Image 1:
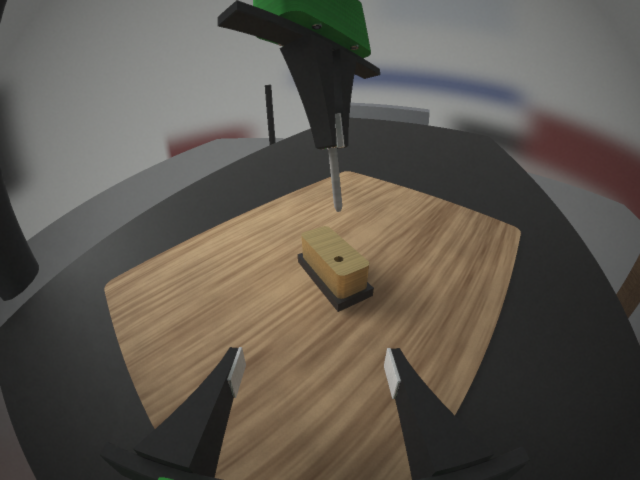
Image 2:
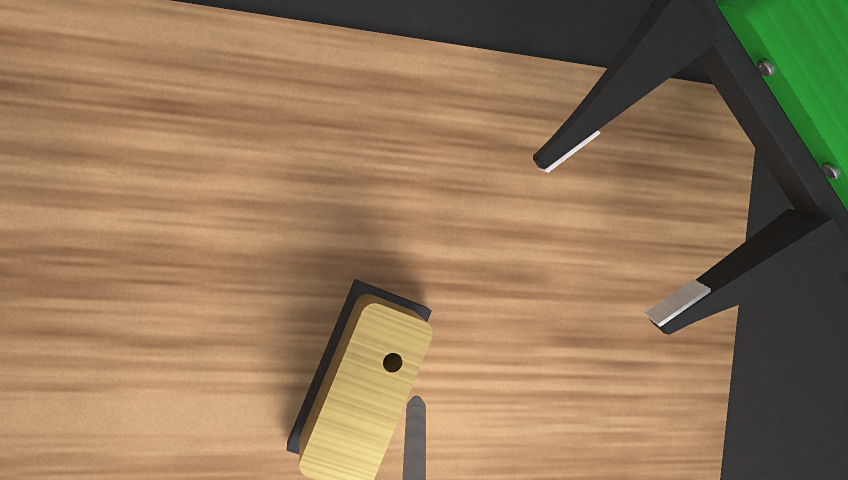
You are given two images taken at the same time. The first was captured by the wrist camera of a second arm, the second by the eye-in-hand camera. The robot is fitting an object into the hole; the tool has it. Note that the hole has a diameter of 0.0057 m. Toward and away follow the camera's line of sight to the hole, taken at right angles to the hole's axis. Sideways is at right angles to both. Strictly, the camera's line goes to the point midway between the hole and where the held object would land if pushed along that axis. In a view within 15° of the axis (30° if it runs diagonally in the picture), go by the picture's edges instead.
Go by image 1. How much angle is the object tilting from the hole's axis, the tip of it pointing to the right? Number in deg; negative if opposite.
6
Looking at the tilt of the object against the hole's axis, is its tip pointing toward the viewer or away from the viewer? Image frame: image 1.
toward
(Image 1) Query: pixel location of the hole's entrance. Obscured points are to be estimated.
(338, 259)
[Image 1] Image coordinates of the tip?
(338, 211)
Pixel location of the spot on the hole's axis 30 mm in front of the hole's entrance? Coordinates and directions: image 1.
(339, 214)
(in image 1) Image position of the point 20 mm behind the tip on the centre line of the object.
(335, 173)
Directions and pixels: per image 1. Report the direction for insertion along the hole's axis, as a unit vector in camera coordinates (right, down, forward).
[0.03, 0.83, 0.55]
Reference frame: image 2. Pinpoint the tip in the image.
(416, 400)
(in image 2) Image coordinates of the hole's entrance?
(392, 362)
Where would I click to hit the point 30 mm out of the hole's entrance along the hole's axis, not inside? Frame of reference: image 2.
(413, 397)
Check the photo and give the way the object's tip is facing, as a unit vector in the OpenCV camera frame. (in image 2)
[0.00, -0.32, 0.95]
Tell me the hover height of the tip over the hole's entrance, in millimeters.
32
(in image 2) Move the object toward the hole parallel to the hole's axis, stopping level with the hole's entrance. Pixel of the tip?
(394, 363)
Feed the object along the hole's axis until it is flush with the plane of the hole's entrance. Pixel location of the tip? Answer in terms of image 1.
(338, 259)
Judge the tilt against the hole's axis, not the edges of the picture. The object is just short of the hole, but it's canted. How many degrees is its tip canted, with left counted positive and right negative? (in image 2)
-18°
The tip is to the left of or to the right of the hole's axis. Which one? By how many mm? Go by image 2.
0 mm
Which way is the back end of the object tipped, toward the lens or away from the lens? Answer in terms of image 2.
Away from the lens
